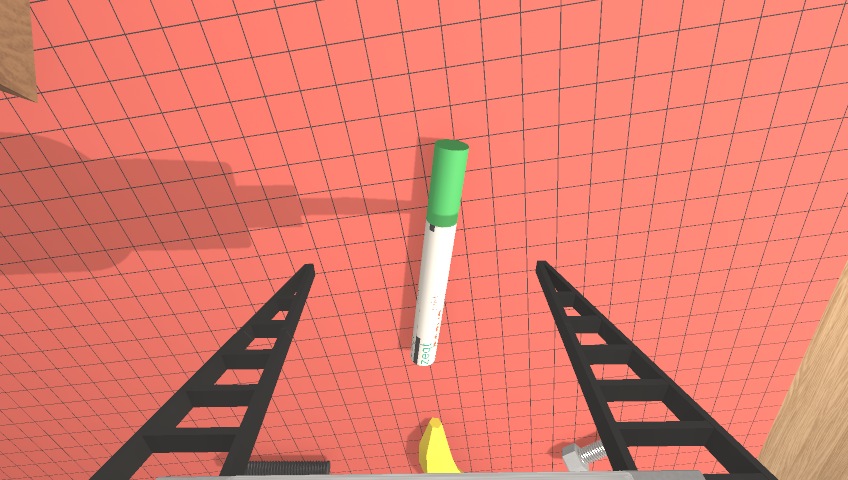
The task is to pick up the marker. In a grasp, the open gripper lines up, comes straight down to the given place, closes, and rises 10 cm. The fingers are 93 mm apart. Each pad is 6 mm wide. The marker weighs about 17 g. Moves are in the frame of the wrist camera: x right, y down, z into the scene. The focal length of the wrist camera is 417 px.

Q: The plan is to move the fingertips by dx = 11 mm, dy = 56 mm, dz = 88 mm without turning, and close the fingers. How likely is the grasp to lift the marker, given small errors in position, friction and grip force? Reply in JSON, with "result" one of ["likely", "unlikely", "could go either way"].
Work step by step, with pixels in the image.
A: Open fingertips: (367, 348) and (515, 346)
Their height above the table: 8 mm
Way in: clear.
The fingers overlap it by 8 mm from their tips.
Width at the pads: 15 mm
Once gripped, the pads press on it head-on.
Weight: about 17 g
Center of mass: (435, 266), 62 mm horizontally from the middle of where it's gripped
The pads can hold that.
Answer: {"result": "likely"}
